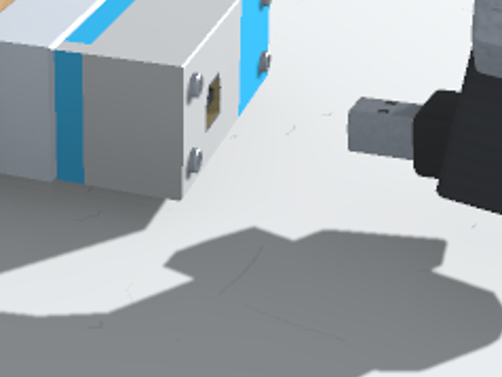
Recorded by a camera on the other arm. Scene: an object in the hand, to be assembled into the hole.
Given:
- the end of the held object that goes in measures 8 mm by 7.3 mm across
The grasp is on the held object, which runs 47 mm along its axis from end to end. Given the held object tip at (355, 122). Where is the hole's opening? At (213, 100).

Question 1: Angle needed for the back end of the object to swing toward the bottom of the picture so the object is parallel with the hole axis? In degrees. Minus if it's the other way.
+1
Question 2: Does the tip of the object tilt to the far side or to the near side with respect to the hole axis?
Far side
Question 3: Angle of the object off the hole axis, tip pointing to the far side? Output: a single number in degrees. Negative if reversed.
+10
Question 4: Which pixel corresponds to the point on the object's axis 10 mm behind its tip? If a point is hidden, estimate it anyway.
(413, 130)
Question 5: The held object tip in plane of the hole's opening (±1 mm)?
No
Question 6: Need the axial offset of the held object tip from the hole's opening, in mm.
25 mm
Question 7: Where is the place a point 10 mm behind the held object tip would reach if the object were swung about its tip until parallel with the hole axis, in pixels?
(415, 131)
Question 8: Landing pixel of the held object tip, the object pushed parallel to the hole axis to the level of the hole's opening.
(211, 101)
